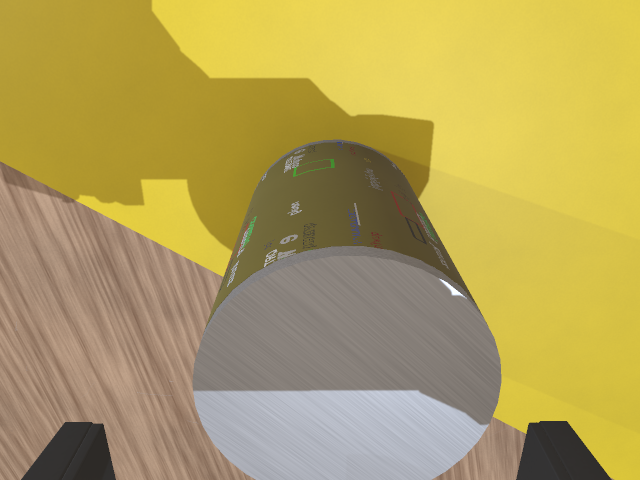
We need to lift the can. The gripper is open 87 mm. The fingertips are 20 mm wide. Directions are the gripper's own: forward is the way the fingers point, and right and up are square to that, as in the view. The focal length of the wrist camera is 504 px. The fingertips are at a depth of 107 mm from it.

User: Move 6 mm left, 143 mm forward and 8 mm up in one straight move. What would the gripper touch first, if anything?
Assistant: The can
